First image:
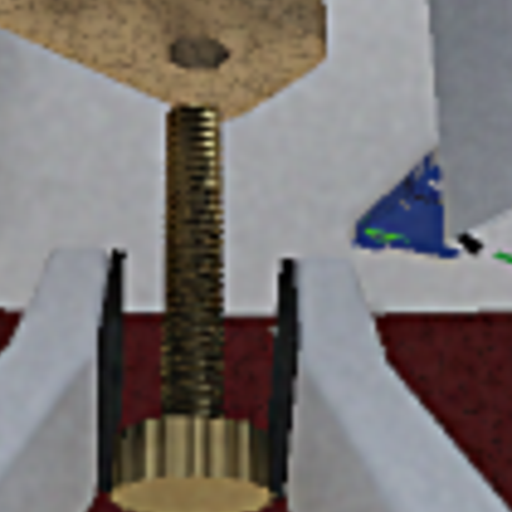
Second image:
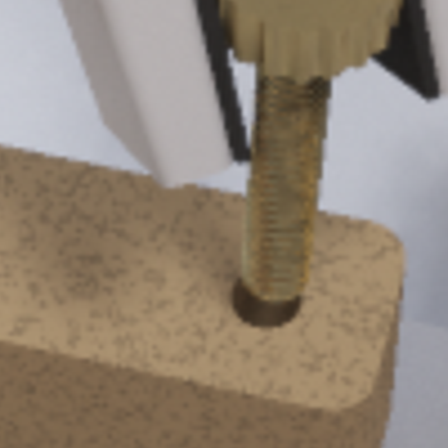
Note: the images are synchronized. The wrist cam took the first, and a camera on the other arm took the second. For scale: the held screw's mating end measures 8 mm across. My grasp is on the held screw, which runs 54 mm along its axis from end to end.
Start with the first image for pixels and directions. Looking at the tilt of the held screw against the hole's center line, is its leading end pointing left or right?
Left
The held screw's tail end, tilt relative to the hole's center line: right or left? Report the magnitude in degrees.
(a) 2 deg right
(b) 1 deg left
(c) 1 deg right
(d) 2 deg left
a
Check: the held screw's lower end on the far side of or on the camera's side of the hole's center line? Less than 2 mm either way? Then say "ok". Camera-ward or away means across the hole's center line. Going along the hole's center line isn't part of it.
Far side
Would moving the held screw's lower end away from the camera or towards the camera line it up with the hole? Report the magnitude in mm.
Towards, 2.6 mm
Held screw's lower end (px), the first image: (194, 115)
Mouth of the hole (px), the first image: (197, 54)
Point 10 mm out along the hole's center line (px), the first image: (194, 114)
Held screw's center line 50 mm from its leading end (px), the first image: (192, 464)
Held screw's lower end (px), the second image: (275, 275)
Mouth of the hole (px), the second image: (266, 297)
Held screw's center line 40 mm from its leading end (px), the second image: (296, 51)
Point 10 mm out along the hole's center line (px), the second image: (267, 249)
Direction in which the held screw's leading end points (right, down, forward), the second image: [-0.07, 0.55, 0.83]
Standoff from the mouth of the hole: 8.5 mm
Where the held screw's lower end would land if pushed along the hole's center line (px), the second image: (274, 315)
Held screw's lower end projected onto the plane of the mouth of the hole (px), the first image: (196, 64)
